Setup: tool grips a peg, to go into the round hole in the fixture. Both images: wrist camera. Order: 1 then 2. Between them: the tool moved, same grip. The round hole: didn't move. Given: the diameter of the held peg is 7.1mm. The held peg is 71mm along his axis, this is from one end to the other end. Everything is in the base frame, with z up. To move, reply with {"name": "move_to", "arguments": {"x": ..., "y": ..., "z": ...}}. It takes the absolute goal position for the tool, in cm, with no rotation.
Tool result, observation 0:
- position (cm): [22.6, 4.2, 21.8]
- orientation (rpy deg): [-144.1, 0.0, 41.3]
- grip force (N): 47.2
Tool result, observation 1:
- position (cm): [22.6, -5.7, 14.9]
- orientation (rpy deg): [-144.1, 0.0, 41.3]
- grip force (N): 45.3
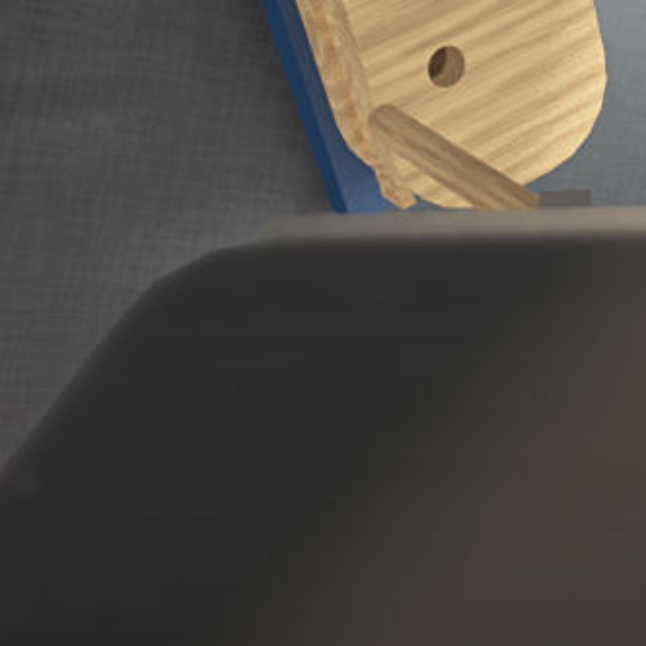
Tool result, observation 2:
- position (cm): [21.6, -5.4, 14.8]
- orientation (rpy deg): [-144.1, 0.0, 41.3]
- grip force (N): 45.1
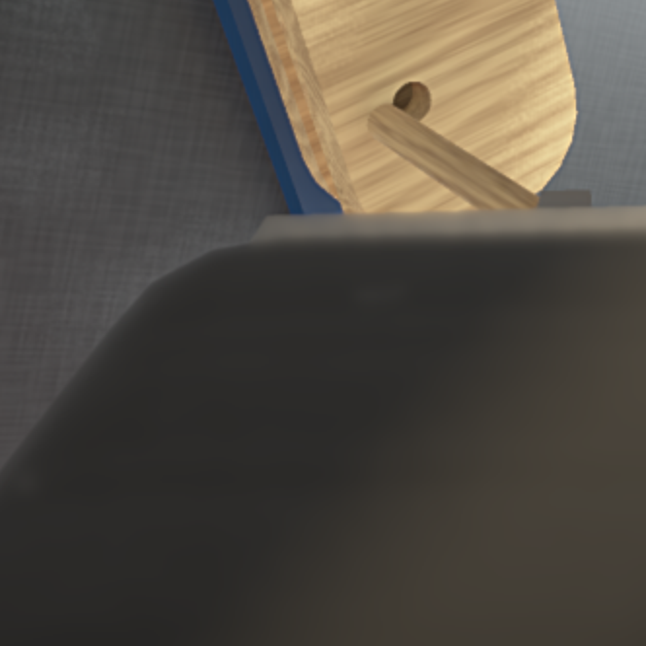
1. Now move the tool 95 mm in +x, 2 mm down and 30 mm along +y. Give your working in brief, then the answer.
Now at [21.6, -5.4, 14.8]
Move by [9.5, 3.0, -0.2]
x: 21.6 + 9.5 = 31.1
y: -5.4 + 3.0 = -2.4
z: 14.8 - 0.2 = 14.6
Final answer: {"name": "move_to", "arguments": {"x": 31.1, "y": -2.4, "z": 14.6}}
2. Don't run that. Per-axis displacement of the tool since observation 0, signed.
[-1.0, -9.6, -7.0]
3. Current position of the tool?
[21.6, -5.4, 14.8]
